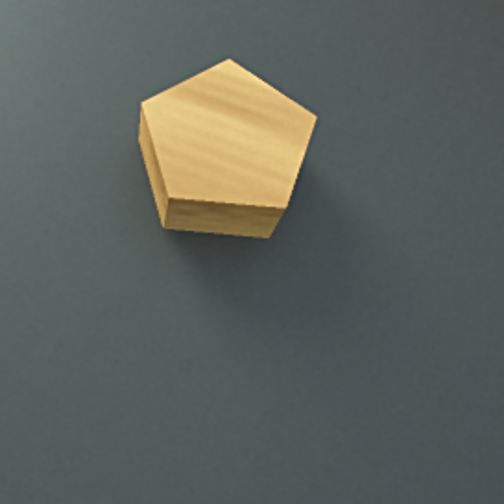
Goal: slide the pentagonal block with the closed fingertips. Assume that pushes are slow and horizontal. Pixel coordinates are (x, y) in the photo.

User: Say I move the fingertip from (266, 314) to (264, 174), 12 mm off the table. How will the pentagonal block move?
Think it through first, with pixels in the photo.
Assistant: In the photo, it goes mostly up.
The center of mass is at (222, 152). Projected to the push's height, it's at (223, 147).
The push's line passes right of the center of mass.
Pushing up, right of the center of mass, turns it counterclockwise.
Answer: It slides, and turns counterclockwise by about 25° (seen from above).
